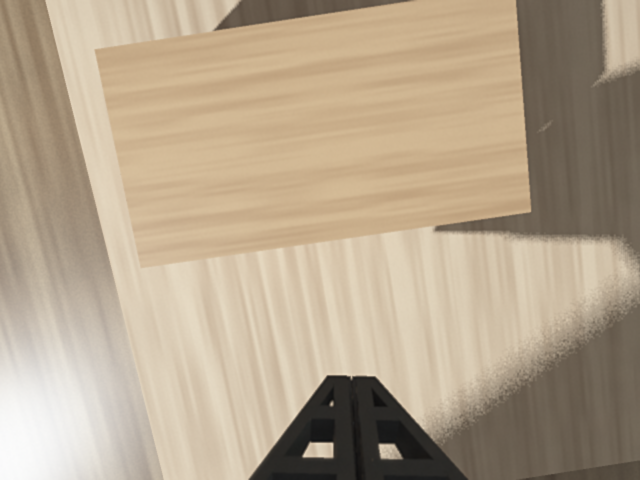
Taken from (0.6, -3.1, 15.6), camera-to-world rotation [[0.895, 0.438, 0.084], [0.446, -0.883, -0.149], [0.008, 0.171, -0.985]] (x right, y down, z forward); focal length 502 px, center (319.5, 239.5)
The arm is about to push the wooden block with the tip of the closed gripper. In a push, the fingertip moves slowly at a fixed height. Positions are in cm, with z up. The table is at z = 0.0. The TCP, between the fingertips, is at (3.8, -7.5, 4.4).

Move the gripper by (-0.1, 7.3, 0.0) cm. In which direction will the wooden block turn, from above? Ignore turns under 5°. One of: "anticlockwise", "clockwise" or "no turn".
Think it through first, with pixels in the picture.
The push goes from (350, 381) to (501, 96).
In the picture, it goes mostly up.
The center of mass is at (318, 136).
The push's line passes right of the center of mass.
Pushing up, right of the center of mass, turns it counterclockwise.
Answer: anticlockwise
